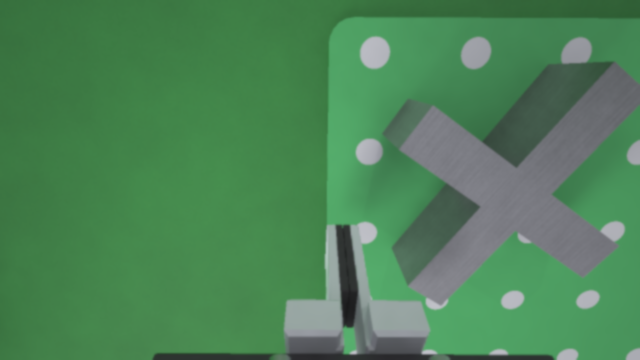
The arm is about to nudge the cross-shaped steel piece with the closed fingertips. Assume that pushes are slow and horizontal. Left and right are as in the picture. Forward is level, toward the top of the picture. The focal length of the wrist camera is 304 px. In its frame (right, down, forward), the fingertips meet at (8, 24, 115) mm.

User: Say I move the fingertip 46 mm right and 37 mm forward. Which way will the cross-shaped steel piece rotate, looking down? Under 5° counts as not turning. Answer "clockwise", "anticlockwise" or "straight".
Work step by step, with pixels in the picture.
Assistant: The push goes from (341, 242) to (481, 145).
In the picture, it goes mostly right.
The center of mass is at (493, 186). Projected to the push's height, it's at (497, 188).
The push's line passes above the center of mass.
Pushing right, above the center of mass, turns it clockwise.
Answer: clockwise
